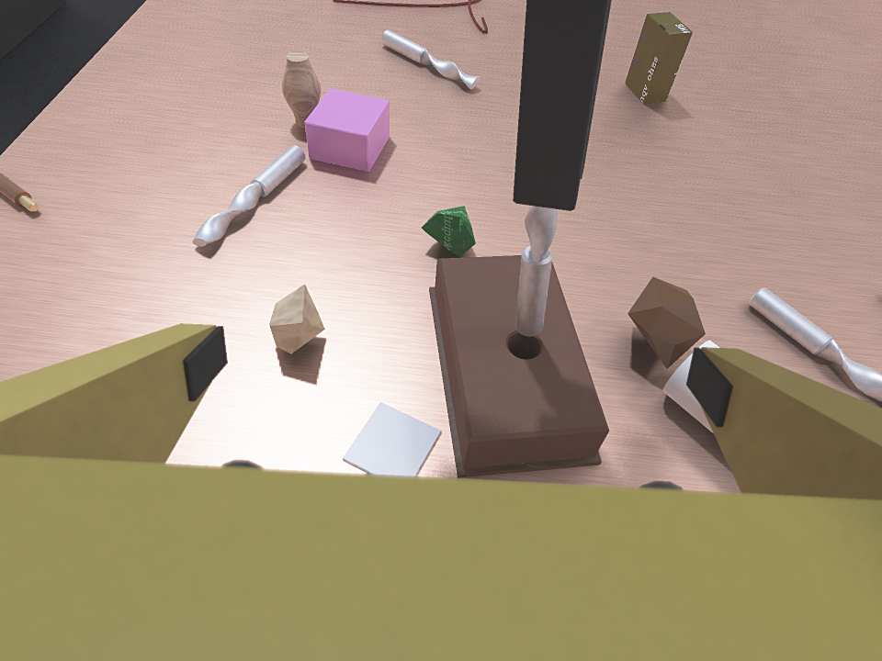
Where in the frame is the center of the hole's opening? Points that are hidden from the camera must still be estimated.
(524, 344)
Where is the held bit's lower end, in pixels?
(528, 328)
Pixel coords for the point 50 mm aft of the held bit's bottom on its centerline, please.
(539, 234)
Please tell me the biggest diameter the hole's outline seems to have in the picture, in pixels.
34 px
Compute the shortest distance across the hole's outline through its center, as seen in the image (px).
26 px
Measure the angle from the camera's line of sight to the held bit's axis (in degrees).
43.6 deg
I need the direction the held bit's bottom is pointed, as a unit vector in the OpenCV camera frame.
[0.03, 0.68, 0.73]
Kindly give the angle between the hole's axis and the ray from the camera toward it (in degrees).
39.2 deg
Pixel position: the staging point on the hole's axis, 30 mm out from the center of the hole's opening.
(537, 298)
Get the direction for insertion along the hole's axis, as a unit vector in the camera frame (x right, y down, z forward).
[-0.06, 0.63, 0.78]
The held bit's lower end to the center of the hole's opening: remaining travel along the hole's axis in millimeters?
6.8 mm
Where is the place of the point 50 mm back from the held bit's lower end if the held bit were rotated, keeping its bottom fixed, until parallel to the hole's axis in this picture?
(553, 241)
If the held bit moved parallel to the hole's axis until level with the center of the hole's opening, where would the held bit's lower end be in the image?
(526, 338)
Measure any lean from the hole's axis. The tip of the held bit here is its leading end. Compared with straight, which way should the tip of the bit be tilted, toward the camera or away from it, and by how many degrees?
Away from the camera, 2.5°
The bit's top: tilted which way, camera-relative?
Away from the camera.
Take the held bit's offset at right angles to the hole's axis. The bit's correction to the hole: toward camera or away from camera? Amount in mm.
Toward camera, 3.8 mm.
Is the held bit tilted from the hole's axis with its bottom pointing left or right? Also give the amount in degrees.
Right, 6.3 deg
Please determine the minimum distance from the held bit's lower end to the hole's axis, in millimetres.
3.8 mm
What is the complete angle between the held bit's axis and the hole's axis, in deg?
6.8 deg
